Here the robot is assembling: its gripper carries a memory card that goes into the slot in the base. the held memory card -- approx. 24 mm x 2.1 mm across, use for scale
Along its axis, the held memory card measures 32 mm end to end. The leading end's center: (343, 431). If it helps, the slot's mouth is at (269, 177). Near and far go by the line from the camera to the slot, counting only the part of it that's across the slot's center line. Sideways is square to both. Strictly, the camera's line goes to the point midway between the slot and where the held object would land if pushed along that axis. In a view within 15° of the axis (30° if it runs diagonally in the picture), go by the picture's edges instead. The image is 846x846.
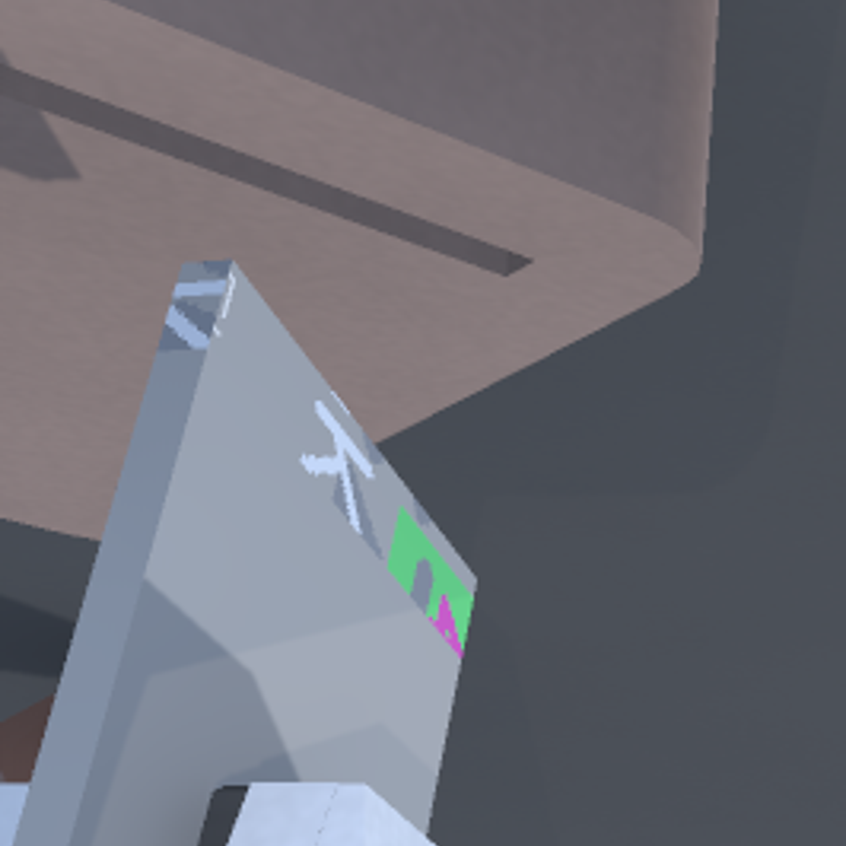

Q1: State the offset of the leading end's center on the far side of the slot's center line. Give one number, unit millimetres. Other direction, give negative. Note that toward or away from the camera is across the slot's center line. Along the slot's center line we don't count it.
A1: +2
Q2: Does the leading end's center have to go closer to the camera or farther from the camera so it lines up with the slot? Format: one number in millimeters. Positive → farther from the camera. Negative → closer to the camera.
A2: -2
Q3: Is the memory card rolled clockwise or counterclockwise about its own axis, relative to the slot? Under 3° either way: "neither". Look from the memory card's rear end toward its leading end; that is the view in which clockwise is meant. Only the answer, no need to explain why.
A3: clockwise
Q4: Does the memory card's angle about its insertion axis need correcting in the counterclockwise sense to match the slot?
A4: Yes.
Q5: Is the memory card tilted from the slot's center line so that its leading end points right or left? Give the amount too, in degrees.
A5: 5.5° right
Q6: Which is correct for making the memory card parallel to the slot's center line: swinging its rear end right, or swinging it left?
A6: right
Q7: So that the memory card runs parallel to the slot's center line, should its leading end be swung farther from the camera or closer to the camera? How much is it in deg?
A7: 13.3° closer
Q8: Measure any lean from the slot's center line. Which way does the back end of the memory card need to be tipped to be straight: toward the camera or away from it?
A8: The back end needs to be tipped away from the camera.
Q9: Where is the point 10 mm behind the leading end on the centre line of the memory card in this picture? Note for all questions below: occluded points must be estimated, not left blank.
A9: (300, 612)
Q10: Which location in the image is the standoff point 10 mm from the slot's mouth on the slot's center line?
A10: (244, 377)
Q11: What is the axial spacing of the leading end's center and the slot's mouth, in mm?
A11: 11
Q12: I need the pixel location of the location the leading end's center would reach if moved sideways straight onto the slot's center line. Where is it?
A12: (242, 400)
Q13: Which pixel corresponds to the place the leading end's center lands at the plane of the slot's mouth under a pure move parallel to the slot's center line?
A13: (367, 214)
